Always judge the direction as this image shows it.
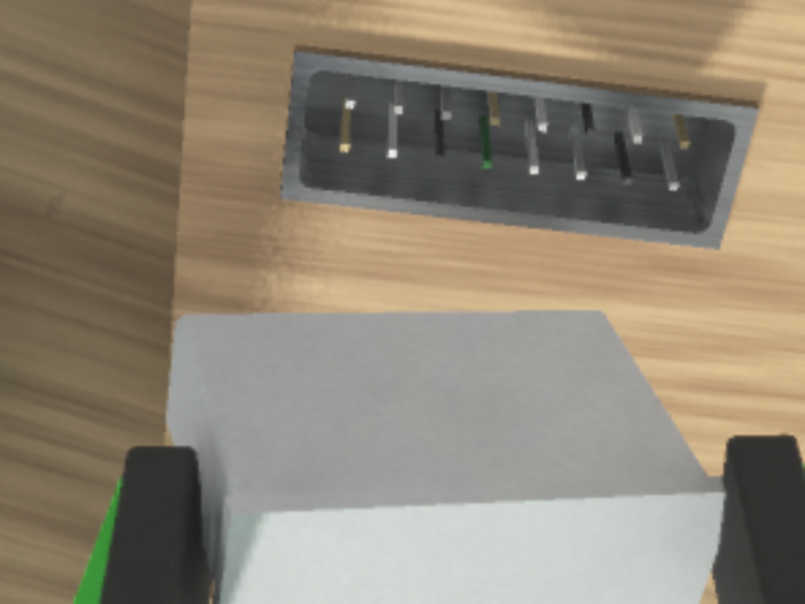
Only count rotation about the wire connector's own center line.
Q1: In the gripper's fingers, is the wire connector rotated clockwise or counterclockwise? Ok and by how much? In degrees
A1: 11° clockwise
